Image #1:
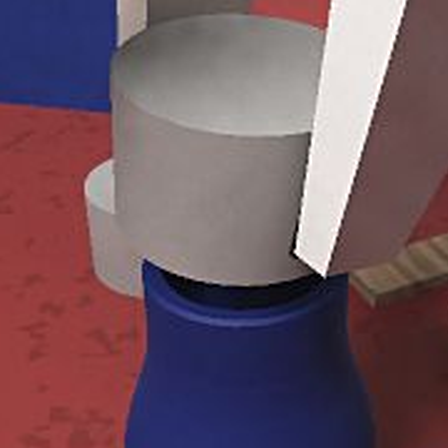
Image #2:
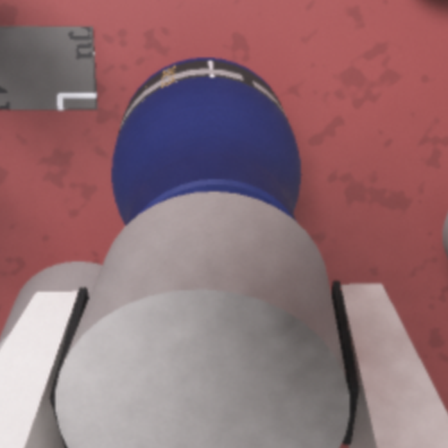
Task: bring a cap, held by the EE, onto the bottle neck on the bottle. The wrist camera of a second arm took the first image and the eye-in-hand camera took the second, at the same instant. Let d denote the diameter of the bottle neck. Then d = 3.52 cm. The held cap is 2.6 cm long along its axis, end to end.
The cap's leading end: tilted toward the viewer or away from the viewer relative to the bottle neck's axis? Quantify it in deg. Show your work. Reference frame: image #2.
If it were straight, the cap would be seen about 36° from end-on
It's seen about 37° from end-on
Its back end leans 37 - 36 = 1° away from the viewer, so its leading end points toward the viewer
So: Toward, 1°
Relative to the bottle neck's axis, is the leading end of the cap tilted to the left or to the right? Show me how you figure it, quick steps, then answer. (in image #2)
Leading end at [215, 292]
20 mm back along its center line: [206, 379]
If it were straight, that would be at [220, 377]
The difference has a component of 14.4 px to the left
At about 6.98 px/mm, that's 14.4 / 6.98 = 2.1 mm
Its back end leans asin(2.1 / 20) = 6° that way, so its leading end points to the right
So: Right
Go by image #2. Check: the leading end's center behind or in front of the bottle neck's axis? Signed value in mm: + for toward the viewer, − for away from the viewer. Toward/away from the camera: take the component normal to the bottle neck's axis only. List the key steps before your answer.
Image #2: leading end at [215, 292], bottle neck at [213, 264]
Image #1: leading end at [239, 209], bottle neck at [246, 259]
Let g be the gap along the axis, d the offset away from image #2's camera, and s the offset to the right in image #2
s ≈ -0.1 mm
In image #2 it looks 4.8 mm out along the axis: 0.55 g + 0.83 d = 4.8
In image #1 it looks 8.2 mm out along the axis: 0.83 g + 0.33 d + 0.45 s = 8.2
Solving: g = 10.4 mm, d = -1.1 mm
So: 1.1
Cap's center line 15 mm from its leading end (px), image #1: [243, 130]
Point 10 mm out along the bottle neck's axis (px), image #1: [244, 208]
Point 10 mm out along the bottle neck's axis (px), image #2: [215, 296]
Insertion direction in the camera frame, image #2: [-0.11, -0.31, 0.94]
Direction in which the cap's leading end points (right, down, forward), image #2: [-0.01, -0.33, 0.94]
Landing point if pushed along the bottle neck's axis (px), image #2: [212, 259]
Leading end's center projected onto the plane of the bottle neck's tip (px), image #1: [241, 261]
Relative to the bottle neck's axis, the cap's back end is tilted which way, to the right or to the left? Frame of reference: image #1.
Right
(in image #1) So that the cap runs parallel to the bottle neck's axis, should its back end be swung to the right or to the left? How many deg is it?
Left, 4°
